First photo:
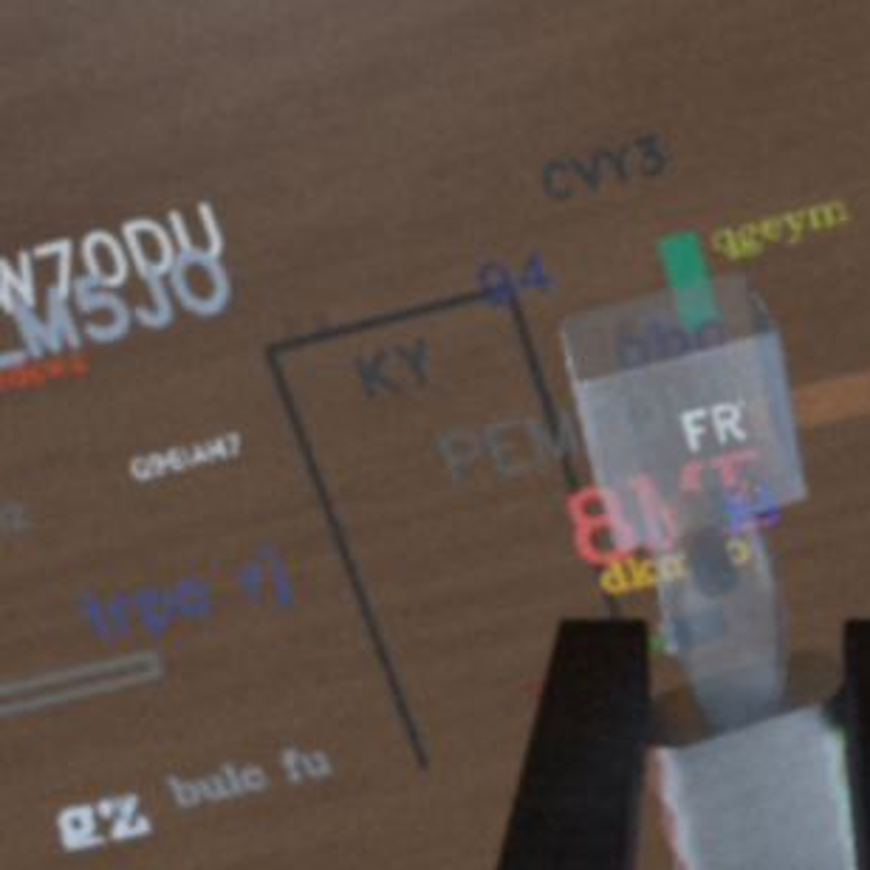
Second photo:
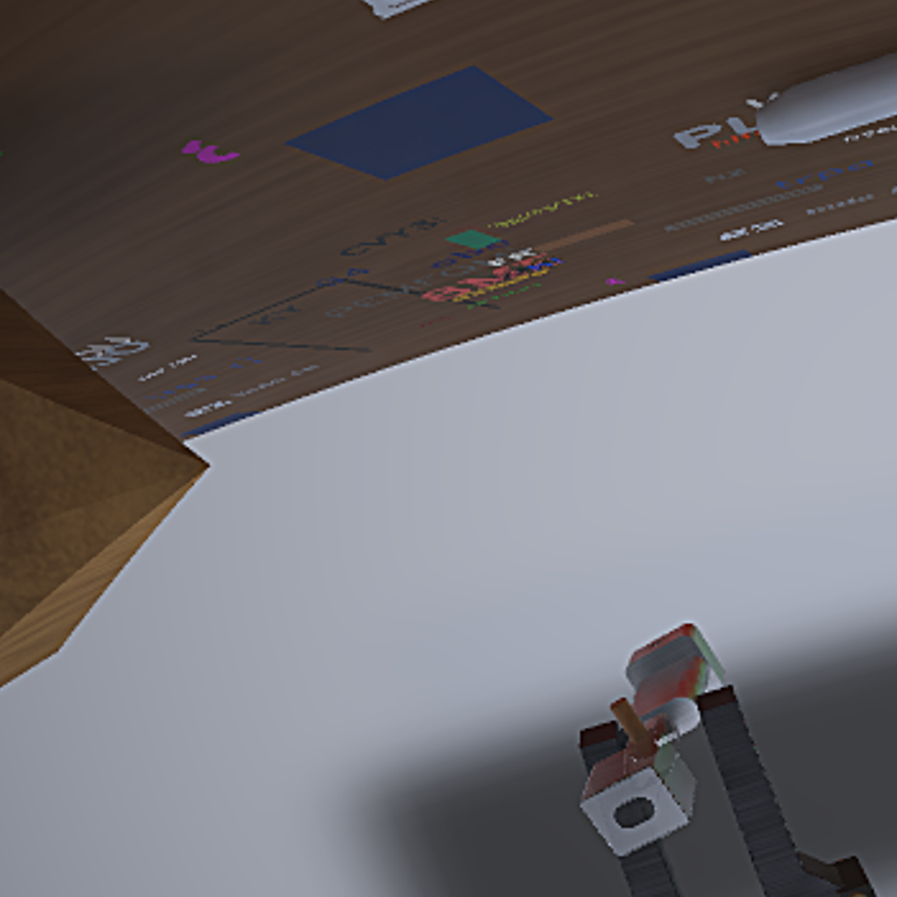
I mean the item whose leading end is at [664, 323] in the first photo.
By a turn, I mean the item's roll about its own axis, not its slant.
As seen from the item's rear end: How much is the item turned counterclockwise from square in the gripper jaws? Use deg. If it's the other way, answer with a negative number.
-14.7
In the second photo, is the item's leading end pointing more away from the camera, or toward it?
Toward
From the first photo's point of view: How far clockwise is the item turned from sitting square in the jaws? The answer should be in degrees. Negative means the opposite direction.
-14.7
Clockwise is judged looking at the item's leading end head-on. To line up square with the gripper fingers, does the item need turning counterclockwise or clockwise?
Clockwise
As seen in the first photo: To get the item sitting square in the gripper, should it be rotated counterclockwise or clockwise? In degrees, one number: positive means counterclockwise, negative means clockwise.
-14.7
